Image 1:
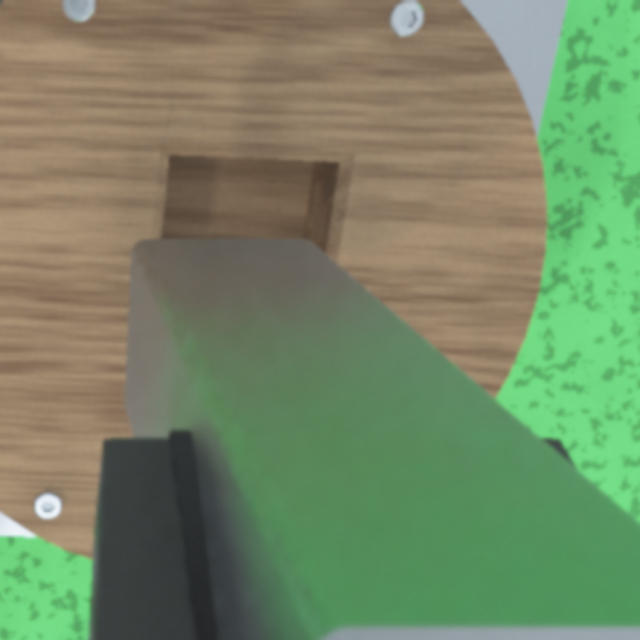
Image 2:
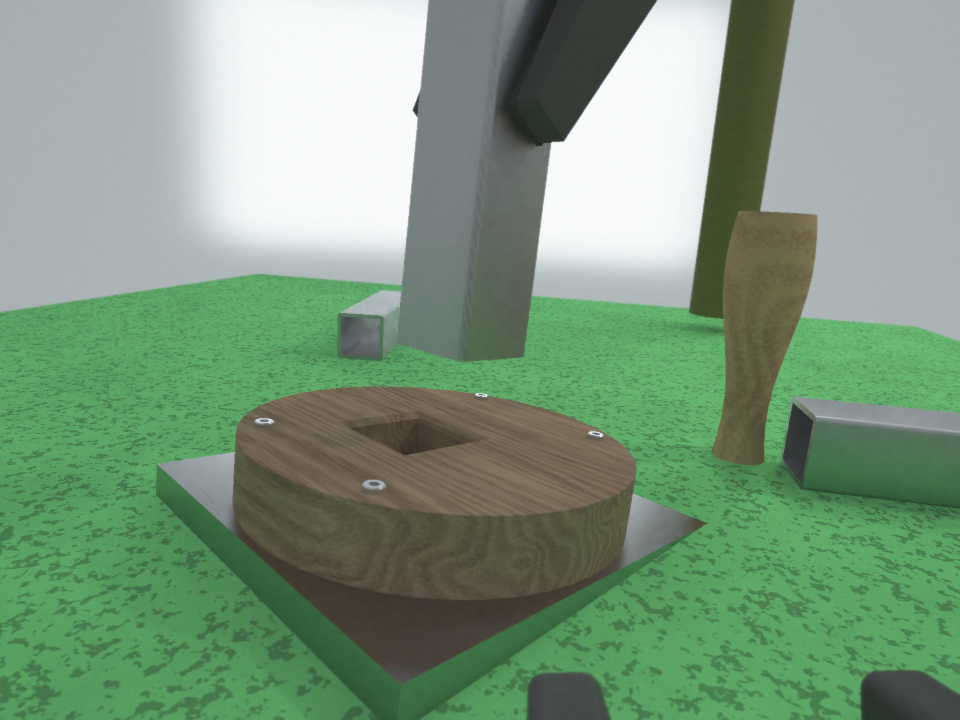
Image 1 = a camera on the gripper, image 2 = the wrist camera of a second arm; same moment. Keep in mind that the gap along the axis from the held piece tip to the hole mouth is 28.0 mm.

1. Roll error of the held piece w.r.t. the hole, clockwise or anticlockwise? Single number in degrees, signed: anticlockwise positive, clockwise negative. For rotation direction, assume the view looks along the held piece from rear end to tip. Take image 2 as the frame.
+2
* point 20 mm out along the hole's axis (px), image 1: (267, 270)
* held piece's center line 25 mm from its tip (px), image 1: (245, 375)
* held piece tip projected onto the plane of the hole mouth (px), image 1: (193, 289)
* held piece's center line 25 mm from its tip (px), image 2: (469, 270)
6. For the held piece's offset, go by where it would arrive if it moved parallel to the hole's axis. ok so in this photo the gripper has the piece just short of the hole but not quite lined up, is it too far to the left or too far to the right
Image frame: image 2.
too far to the right
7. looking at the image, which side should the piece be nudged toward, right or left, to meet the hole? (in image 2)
left
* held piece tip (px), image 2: (460, 350)
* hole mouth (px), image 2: (413, 430)
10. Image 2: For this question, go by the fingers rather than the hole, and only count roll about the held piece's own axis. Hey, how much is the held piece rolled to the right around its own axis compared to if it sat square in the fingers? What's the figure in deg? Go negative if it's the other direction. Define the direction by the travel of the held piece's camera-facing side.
0
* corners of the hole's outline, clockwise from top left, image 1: (170, 156), (342, 163), (316, 331), (154, 324)
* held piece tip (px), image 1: (217, 329)
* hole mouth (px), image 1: (245, 246)
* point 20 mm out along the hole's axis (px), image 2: (419, 370)
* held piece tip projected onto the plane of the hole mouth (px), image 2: (451, 434)
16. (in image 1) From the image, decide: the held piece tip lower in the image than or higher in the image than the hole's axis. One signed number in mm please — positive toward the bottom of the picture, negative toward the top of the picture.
+8
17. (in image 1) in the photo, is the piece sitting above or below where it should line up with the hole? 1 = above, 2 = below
2
